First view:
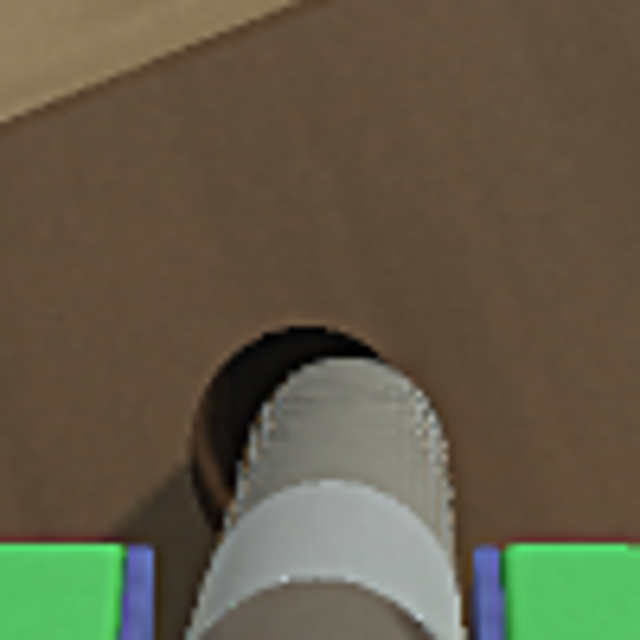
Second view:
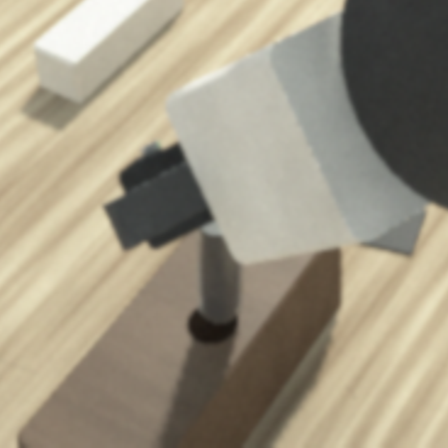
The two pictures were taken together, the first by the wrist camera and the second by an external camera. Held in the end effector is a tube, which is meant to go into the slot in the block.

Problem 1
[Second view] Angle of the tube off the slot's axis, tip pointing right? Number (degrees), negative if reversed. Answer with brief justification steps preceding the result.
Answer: Tip at [220, 306]
30 mm back along its center line: [220, 233]
If it were straight, that would be at [213, 227]
The difference has a component of 5.7 px right
At about 3.98 px/mm, that's 5.7 / 3.98 = 1.4 mm
Its tail end leans asin(1.4 / 30) = 3° that way, so its tip points left
=> -3

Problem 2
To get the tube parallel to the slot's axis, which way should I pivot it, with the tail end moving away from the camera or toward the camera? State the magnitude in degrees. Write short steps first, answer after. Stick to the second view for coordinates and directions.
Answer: If it were straight, the tube would be seen about 40° from end-on
It's seen about 36° from end-on
Its tail end leans 40 - 36 = 4° toward the camera, so its tip points away from the camera
=> Away, 4°

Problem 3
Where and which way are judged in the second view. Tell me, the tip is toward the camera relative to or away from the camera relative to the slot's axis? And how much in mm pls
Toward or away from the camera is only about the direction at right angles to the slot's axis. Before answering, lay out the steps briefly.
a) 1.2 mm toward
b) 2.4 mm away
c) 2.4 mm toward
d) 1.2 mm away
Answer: Tip at [220, 306], slot at [212, 322]
Gap along the axis ≈ 4.8 mm
Pushed straight in, it lands at [221, 318]
Its miss has a component of 3.5 px away from the camera
Scale that way ≈ 3.04 px/mm
Offset = 3.5 / 3.04 = 1.2 mm
=> d
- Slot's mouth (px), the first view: [305, 451]
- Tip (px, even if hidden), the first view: [347, 464]
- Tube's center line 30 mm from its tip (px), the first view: [334, 588]
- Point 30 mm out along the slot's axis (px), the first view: [280, 509]
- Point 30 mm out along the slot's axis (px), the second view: [205, 245]
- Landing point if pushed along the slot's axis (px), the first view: [349, 456]

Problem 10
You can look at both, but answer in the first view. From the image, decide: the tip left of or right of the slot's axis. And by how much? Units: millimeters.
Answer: Right, 2.7 mm

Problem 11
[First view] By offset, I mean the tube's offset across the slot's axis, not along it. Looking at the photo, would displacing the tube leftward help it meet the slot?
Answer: Yes

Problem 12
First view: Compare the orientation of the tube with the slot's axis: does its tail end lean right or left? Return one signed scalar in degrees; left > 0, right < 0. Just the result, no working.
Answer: 0
